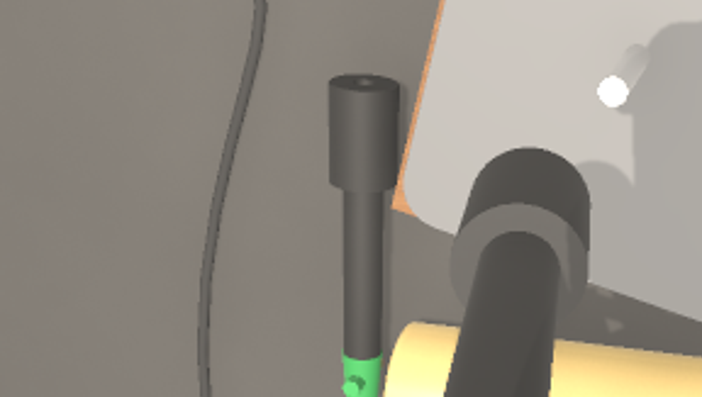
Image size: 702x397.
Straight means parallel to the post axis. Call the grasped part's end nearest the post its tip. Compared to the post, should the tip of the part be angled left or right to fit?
Right.
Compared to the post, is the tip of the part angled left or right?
Left.
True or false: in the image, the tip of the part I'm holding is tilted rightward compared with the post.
False
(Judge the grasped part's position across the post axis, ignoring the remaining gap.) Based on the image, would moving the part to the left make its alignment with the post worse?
Yes
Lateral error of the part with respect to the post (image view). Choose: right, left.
Left
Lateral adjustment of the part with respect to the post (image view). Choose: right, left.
Right
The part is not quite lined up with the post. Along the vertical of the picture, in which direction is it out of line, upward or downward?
Downward
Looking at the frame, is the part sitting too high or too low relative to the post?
Too low
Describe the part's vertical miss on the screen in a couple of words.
Too far down
